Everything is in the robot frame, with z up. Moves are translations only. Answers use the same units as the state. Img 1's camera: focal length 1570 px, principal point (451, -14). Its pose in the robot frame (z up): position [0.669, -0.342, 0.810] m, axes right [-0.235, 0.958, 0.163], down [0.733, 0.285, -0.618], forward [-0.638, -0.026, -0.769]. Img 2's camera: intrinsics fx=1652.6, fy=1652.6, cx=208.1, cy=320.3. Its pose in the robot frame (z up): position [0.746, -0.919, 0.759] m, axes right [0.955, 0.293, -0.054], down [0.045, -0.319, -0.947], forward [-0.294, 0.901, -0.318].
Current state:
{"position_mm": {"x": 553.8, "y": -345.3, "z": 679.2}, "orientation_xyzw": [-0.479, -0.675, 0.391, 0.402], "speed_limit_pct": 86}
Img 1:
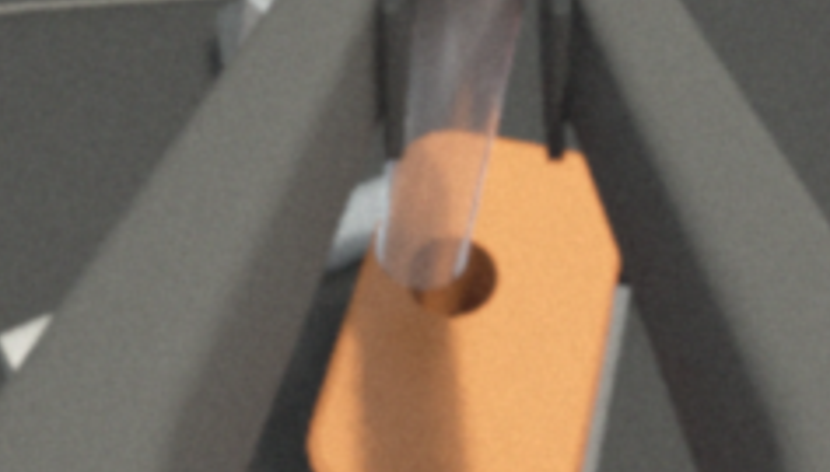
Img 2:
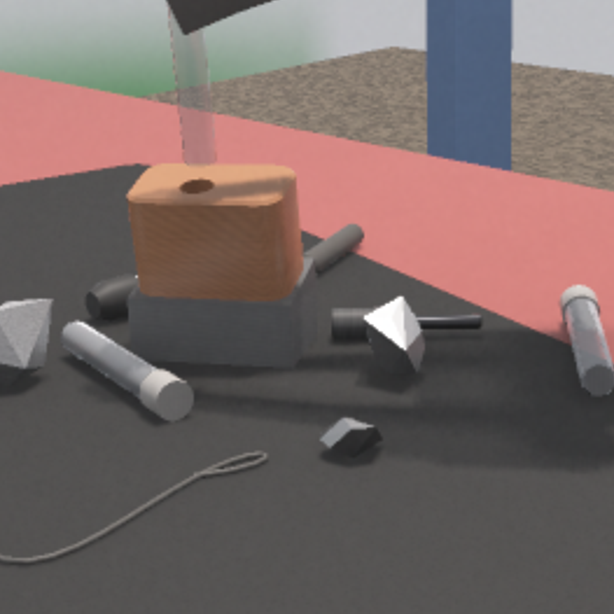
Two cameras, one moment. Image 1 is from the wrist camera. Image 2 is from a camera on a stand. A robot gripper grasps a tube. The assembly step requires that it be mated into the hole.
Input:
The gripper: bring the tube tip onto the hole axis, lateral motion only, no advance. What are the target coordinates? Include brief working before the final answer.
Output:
Now at {"x": 553.8, "y": -345.3, "z": 679.2}
Move by {"x": -4.0, "y": 3.4, "z": 0.6}
x: 553.8 - 4.0 = 549.8
y: -345.3 + 3.4 = -341.9
z: 679.2 + 0.6 = 679.8
Final answer: {"x": 549.8, "y": -341.9, "z": 679.8}
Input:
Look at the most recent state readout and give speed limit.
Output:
86%
